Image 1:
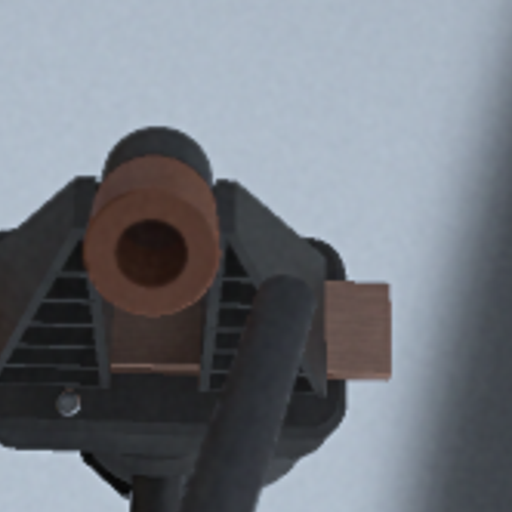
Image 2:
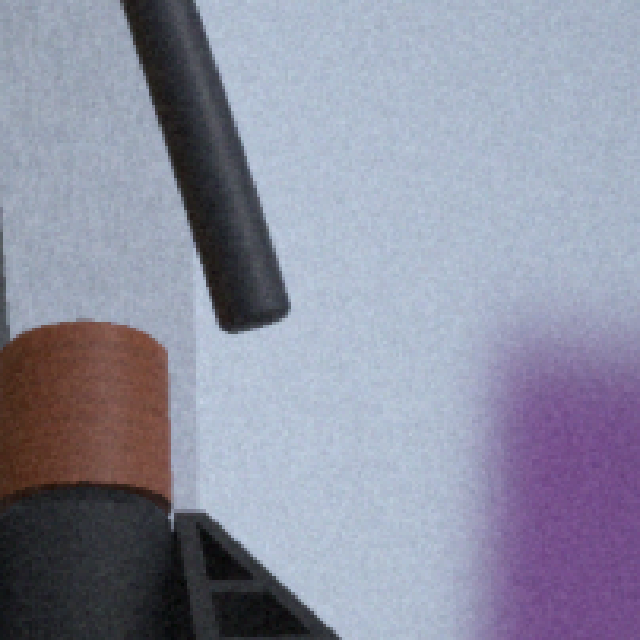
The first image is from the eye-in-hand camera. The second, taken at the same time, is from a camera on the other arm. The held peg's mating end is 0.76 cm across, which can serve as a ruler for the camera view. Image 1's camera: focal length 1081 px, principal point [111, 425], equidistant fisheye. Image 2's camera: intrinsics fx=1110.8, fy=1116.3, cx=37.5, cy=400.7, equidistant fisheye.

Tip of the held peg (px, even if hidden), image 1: [287, 296]
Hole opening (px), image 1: [151, 253]
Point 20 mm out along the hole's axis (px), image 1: [146, 315]
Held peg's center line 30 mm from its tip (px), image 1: [232, 465]
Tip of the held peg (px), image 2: [257, 325]
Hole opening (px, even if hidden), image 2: [83, 356]
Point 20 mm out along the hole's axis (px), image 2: [82, 190]
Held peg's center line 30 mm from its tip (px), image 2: [173, 50]
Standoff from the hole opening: 1 mm
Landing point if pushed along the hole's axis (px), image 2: [258, 337]
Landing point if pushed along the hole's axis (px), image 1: [286, 292]
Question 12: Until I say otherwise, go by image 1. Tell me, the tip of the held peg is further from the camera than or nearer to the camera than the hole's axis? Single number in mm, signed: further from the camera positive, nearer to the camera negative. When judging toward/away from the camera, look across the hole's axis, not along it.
7
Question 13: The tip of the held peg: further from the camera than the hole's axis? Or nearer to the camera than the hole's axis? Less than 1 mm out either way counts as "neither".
Further
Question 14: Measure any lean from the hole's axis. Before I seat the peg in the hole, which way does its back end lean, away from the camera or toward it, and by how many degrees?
Away from the camera, by 15 degrees.
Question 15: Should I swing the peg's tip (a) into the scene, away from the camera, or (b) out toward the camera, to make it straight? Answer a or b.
a
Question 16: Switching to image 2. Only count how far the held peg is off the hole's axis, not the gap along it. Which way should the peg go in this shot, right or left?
It should go left.
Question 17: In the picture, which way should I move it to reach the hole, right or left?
left
